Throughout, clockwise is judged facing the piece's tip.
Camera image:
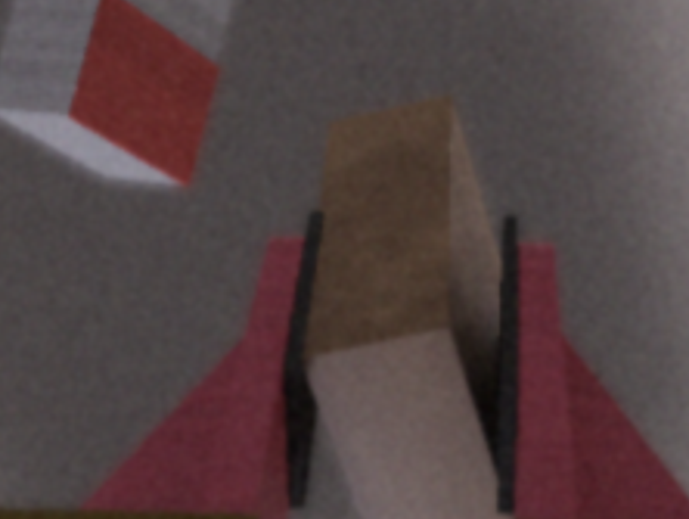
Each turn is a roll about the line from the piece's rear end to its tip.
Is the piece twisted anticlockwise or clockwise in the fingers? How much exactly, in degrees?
15.4° clockwise
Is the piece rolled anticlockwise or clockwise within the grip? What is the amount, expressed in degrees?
15.4° clockwise
